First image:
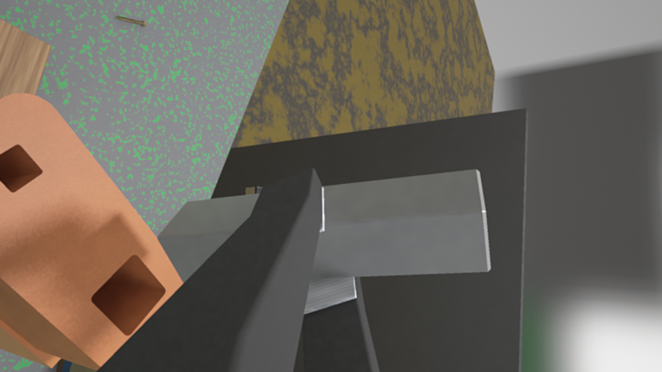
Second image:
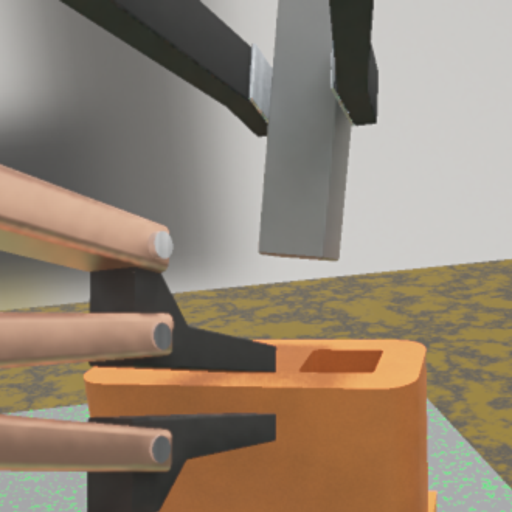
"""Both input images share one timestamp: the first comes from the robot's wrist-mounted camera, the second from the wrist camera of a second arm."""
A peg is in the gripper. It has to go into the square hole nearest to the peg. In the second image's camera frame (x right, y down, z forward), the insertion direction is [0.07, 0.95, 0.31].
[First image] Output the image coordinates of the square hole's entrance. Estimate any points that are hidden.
(131, 294)
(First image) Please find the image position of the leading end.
(184, 241)
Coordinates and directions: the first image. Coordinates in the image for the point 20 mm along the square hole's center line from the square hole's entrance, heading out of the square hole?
(163, 299)
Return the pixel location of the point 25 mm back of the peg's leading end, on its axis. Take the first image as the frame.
(245, 237)
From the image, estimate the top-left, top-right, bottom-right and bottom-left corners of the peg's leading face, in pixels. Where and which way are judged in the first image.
(186, 203), (207, 244), (182, 281), (156, 238)
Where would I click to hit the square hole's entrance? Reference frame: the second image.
(342, 360)
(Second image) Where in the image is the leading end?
(299, 258)
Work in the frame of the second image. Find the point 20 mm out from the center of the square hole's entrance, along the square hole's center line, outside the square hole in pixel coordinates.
(338, 298)
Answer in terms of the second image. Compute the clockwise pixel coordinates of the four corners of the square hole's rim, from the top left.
(313, 349), (384, 349), (373, 373), (297, 372)
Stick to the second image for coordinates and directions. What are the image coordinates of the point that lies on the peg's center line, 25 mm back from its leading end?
(306, 179)
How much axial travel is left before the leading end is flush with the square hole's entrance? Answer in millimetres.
29.8 mm
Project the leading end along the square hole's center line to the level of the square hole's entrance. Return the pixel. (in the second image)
(305, 346)
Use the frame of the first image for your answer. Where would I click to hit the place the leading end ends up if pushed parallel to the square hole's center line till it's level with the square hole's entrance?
(135, 240)
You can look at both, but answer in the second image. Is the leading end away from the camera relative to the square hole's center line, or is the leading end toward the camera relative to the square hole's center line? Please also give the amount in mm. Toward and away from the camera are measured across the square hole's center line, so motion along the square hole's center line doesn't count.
away, 18.0 mm
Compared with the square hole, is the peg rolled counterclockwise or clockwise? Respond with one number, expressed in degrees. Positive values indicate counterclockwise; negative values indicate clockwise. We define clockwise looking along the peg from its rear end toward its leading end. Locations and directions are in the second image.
-4.0
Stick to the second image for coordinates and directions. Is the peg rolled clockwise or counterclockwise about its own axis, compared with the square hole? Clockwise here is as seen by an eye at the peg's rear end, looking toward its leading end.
clockwise
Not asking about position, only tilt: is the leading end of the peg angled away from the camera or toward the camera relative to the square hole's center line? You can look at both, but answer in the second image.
toward
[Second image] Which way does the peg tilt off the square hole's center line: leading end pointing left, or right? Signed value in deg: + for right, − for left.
-8.5
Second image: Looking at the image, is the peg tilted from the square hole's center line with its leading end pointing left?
yes
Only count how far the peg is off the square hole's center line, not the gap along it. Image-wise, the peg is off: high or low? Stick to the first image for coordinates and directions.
High
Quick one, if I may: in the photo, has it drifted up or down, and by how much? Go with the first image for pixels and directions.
Up, 21.2 mm
